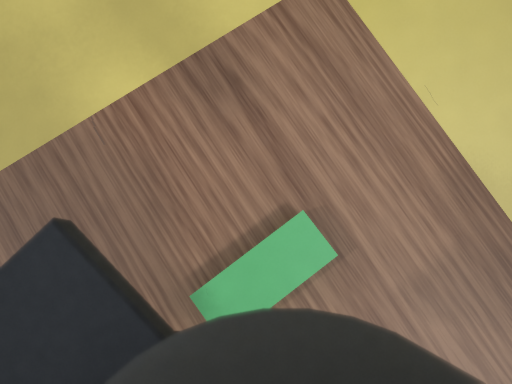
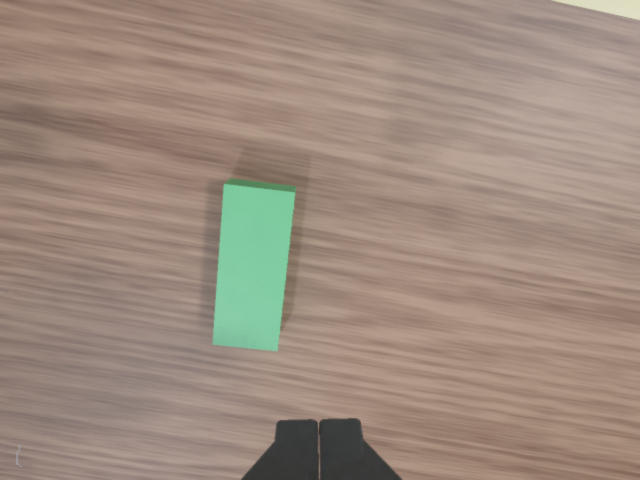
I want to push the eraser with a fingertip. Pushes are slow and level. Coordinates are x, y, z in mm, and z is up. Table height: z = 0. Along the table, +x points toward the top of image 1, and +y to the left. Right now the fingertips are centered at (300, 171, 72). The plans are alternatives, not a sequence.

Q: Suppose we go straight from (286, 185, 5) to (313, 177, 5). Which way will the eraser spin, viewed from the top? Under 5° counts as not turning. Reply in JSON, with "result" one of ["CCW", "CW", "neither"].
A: {"result": "CW"}

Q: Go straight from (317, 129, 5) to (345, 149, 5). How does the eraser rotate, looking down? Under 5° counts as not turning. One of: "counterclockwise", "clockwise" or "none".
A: counterclockwise

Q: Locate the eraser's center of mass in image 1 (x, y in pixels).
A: (263, 274)

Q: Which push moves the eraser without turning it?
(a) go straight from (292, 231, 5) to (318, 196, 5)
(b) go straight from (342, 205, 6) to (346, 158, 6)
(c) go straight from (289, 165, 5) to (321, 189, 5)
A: (a)
